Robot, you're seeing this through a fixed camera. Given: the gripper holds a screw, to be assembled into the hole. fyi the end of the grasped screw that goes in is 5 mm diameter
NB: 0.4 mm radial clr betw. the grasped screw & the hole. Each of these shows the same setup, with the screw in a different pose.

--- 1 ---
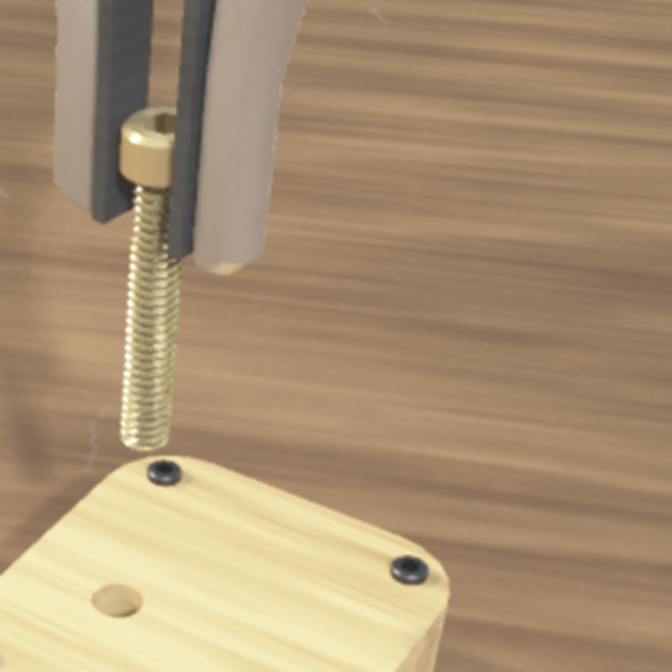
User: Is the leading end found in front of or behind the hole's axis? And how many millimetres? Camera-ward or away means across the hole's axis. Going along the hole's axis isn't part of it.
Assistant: In front, 1 mm
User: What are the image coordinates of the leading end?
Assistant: (144, 438)
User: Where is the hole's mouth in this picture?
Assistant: (117, 600)

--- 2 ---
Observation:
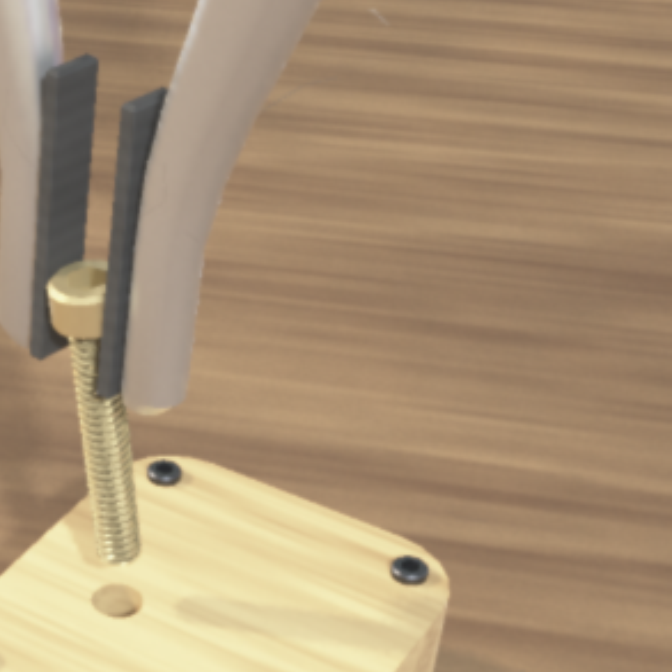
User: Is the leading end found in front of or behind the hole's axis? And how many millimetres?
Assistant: 0 mm
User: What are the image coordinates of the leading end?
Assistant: (119, 553)
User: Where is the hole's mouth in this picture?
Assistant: (117, 600)

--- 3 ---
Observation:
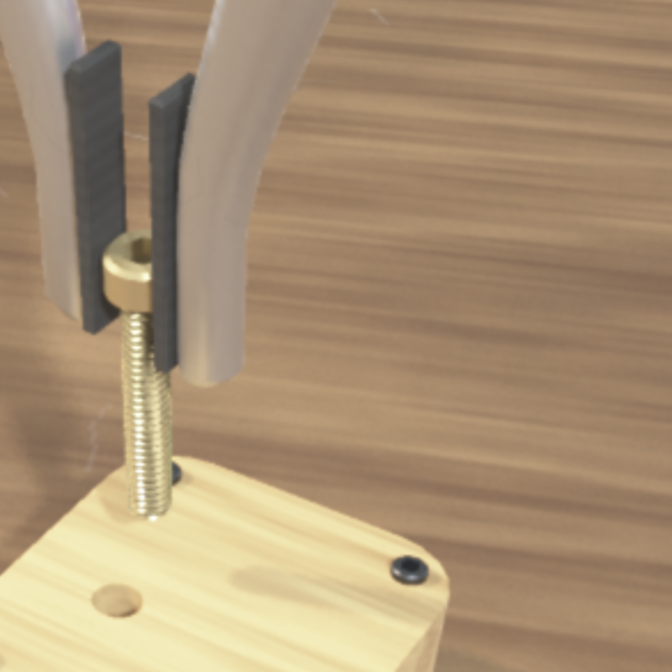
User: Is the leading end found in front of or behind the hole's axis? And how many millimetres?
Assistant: Behind, 6 mm
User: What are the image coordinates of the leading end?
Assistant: (149, 505)
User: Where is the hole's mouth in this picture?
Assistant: (117, 600)

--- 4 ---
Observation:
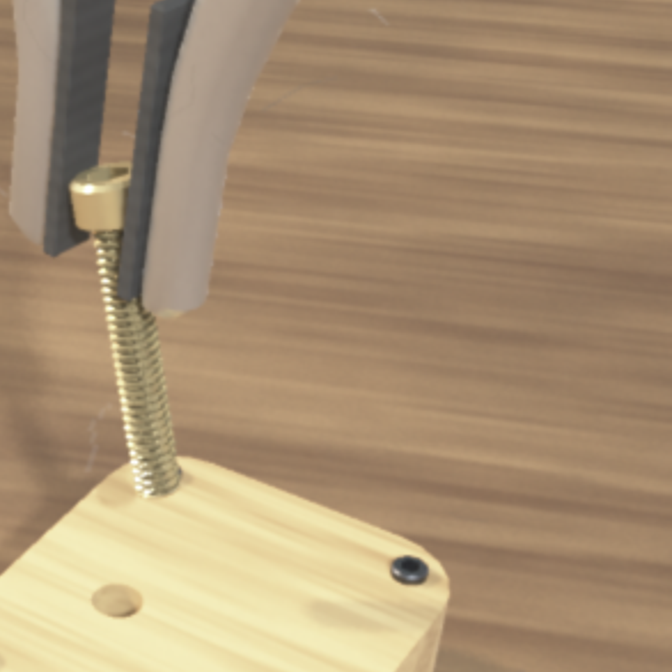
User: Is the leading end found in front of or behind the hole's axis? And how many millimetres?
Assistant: Behind, 2 mm
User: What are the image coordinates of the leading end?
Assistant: (158, 489)
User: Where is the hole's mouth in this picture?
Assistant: (117, 600)

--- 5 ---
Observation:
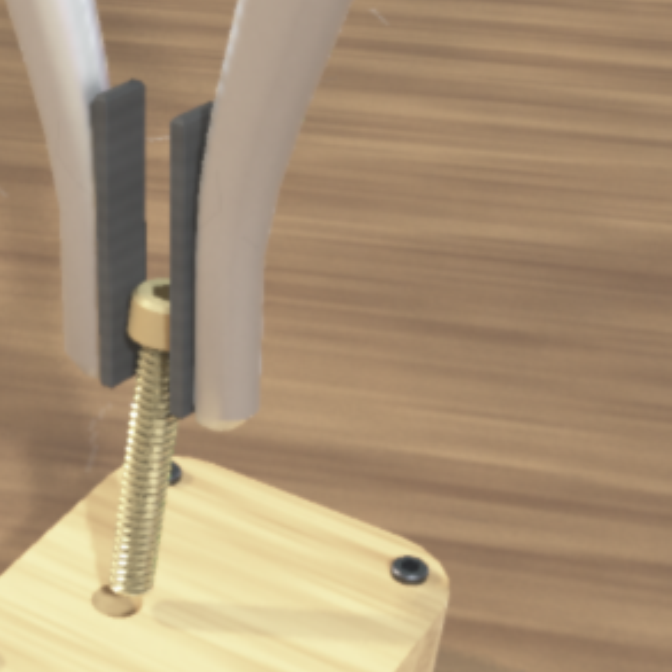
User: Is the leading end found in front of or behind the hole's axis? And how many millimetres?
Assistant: In front, 1 mm
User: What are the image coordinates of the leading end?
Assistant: (130, 585)
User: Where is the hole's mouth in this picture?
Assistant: (117, 600)

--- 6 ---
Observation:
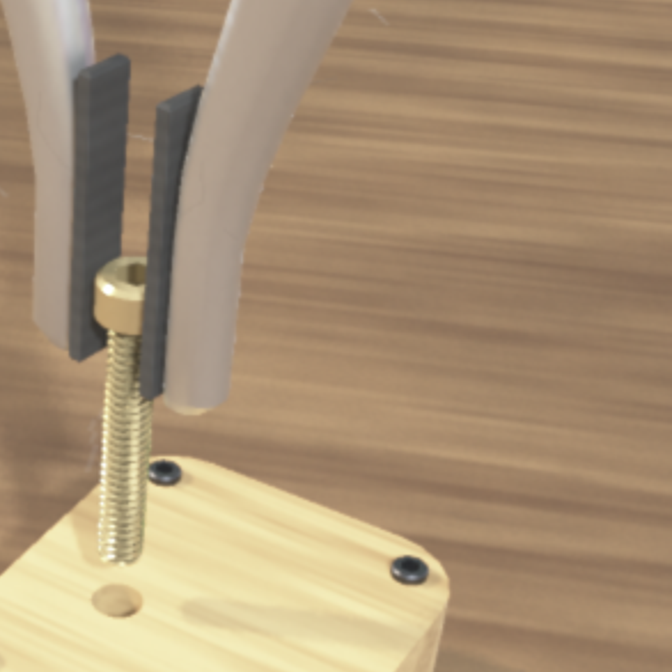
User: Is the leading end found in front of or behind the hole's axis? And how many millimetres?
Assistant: 0 mm
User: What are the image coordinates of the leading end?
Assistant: (120, 553)
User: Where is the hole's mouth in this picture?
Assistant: (117, 600)

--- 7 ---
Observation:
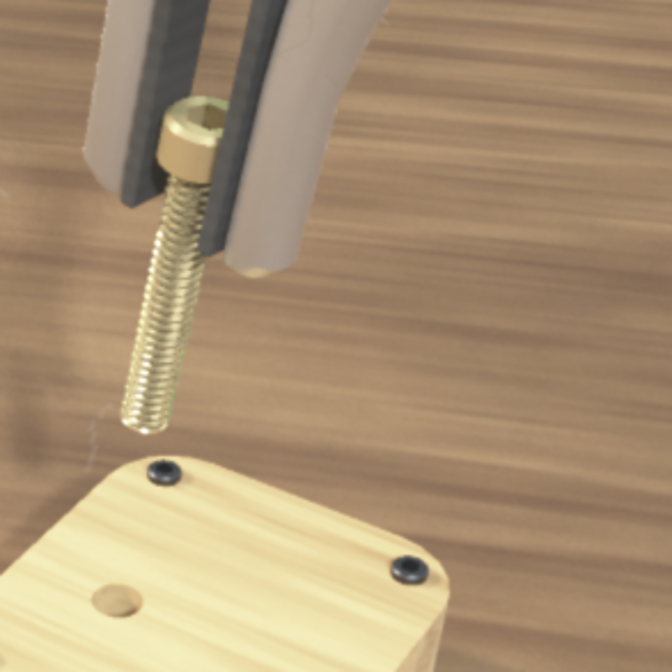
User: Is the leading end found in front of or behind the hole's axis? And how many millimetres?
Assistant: In front, 1 mm
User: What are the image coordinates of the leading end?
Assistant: (144, 418)
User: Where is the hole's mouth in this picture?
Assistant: (117, 600)

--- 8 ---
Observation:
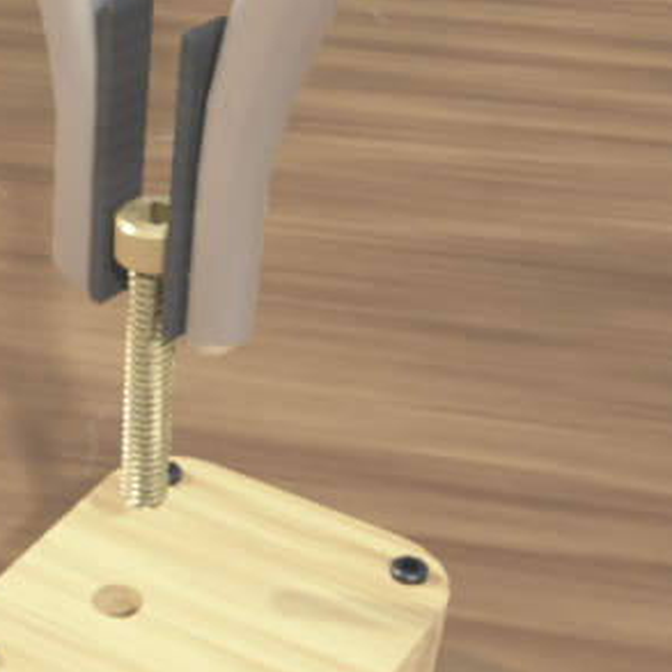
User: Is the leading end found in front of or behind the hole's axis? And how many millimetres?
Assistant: Behind, 3 mm
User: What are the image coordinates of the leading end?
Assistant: (144, 498)
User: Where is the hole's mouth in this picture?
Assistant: (117, 600)
